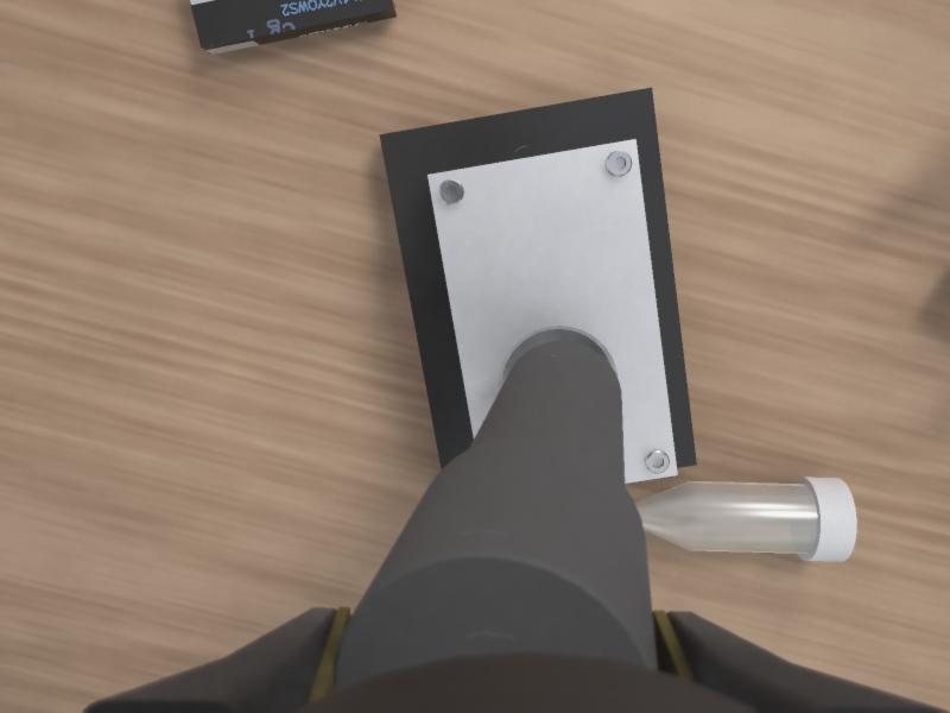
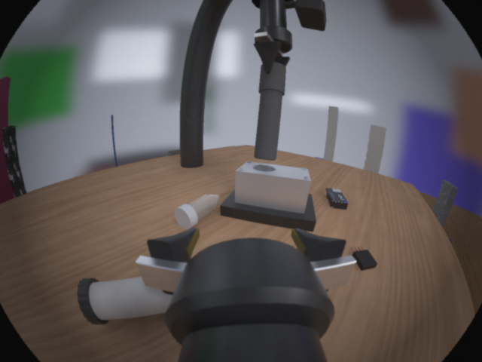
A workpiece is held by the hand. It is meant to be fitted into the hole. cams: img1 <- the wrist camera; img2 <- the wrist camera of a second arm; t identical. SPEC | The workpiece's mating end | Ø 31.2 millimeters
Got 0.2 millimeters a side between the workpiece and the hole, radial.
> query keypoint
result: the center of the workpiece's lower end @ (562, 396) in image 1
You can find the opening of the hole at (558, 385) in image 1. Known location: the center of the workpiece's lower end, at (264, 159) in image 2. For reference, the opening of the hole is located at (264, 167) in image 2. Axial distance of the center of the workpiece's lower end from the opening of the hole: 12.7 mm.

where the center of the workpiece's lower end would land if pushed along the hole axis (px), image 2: (264, 167)
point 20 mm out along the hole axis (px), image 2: (265, 153)
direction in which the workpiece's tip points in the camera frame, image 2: [-0.10, 0.97, 0.21]
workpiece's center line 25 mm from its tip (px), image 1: (556, 423)
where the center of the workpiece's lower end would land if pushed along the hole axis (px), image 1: (558, 385)

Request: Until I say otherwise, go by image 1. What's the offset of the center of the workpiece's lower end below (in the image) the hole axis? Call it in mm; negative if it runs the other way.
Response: 0.0
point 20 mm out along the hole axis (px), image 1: (565, 403)

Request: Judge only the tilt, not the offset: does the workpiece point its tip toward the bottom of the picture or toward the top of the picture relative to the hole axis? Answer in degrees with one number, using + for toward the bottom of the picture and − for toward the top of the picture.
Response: 0

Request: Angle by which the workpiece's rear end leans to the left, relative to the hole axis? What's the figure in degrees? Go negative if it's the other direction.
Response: 9
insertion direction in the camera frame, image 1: [0.00, -0.21, 0.98]
